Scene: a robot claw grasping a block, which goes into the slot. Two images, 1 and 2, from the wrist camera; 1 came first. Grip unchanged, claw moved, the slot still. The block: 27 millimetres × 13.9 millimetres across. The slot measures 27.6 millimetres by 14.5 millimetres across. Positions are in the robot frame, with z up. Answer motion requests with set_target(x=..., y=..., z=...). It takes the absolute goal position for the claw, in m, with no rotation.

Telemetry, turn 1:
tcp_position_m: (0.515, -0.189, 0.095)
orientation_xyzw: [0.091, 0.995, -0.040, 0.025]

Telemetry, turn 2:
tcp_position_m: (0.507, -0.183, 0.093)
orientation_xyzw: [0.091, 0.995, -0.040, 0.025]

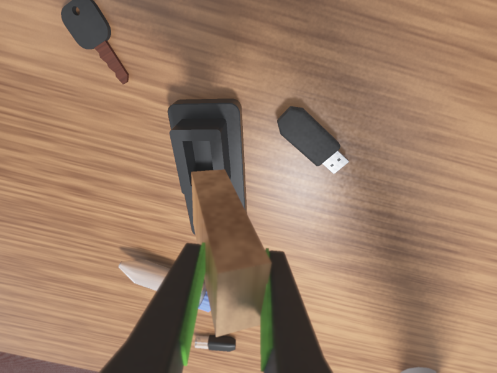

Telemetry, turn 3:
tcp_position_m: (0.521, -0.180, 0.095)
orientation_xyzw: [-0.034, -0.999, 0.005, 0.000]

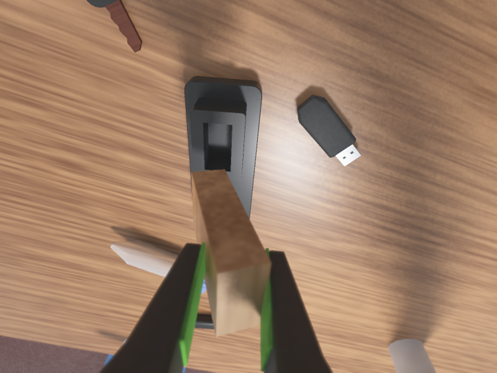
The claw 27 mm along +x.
set_target(x=0.548, y=-0.180, z=0.095)
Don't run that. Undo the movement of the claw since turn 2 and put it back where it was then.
set_target(x=0.507, y=-0.183, z=0.093)
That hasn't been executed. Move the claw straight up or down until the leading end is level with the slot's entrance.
set_target(x=0.521, y=-0.180, z=0.064)
